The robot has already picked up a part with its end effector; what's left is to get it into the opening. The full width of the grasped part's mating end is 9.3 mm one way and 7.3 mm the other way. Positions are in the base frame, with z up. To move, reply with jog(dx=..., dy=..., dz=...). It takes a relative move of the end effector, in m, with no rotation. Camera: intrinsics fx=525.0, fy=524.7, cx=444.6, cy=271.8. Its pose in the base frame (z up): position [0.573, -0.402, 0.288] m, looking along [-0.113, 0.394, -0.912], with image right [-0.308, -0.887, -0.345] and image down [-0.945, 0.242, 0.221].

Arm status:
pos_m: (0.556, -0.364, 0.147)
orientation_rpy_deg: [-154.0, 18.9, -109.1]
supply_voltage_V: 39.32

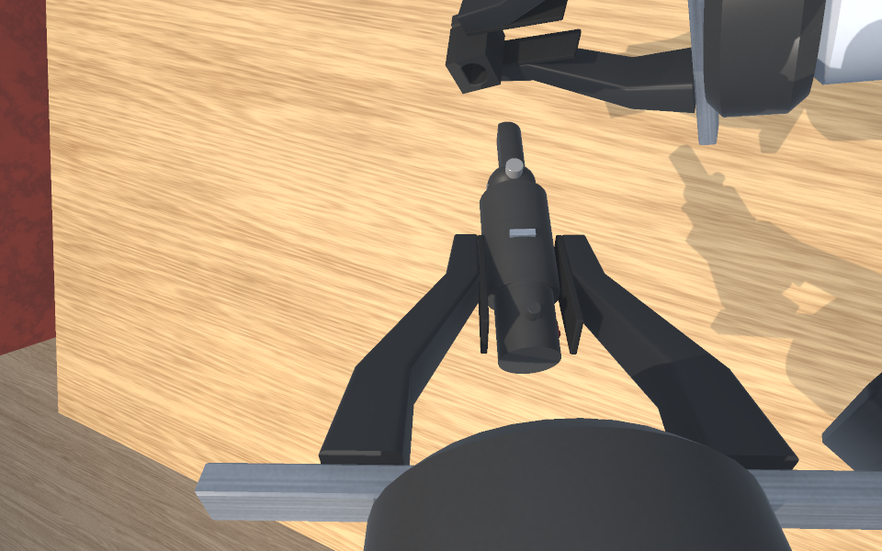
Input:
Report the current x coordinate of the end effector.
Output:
0.556 m
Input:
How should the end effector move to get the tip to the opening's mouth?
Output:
jog(dx=0.023, dy=0.008, dz=-0.014)
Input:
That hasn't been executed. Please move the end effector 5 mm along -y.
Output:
jog(dx=0.000, dy=-0.005, dz=0.000)
